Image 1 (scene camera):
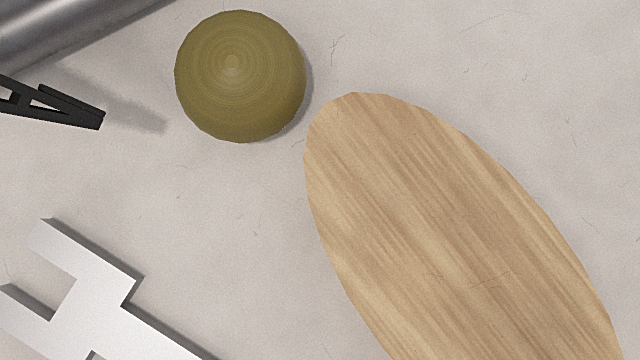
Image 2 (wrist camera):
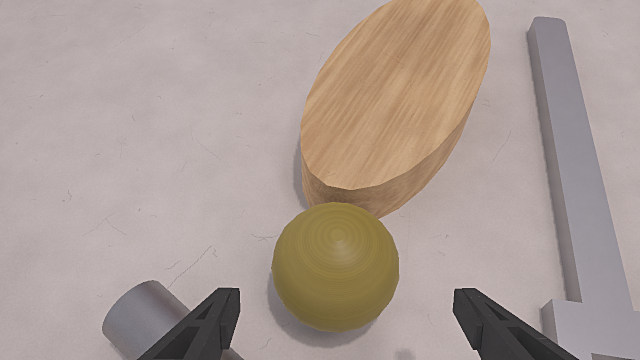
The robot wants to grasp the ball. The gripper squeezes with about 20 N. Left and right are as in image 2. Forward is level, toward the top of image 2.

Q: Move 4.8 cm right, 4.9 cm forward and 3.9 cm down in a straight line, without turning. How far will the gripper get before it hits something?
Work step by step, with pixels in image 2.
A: Path of the gripper's tip: (346, 299) to (442, 230)
Height above the table: 7.1 cm to 3.1 cm
After 3.6 cm, a finger hits the ball at (306, 271).
Answer: About 3.6 cm
